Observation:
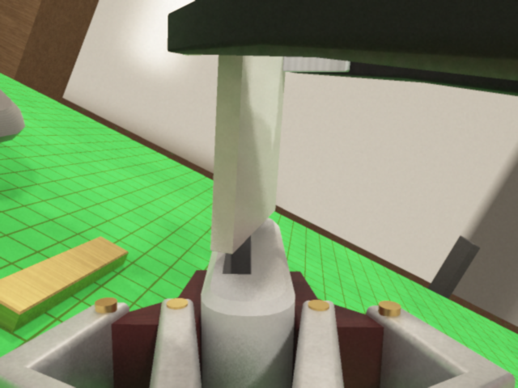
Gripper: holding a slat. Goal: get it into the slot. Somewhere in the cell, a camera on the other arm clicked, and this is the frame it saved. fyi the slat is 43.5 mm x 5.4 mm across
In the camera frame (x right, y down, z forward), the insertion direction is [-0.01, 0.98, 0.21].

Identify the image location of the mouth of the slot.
(239, 241)
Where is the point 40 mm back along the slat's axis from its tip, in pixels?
(257, 81)
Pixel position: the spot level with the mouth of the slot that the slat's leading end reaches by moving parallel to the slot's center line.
(248, 238)
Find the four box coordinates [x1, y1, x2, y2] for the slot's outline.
[222, 219, 251, 274]
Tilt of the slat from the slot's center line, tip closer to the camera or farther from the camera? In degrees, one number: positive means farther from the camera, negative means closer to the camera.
0
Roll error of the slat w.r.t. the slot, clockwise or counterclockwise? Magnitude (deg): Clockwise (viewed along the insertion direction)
Clockwise, 16°
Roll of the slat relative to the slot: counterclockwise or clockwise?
Clockwise
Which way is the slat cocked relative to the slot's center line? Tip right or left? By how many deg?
Left, 3°
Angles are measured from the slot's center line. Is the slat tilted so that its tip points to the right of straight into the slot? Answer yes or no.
no
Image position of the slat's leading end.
(248, 227)
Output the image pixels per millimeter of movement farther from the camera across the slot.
1.2
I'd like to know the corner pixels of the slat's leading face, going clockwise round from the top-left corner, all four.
(210, 251), (259, 208), (275, 210), (232, 254)
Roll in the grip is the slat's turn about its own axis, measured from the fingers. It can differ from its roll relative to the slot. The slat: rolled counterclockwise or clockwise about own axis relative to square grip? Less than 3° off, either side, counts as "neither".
Counterclockwise
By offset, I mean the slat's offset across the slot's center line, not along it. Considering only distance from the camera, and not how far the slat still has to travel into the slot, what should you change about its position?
Move it closer to the camera
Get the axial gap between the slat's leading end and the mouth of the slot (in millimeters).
3.3 mm
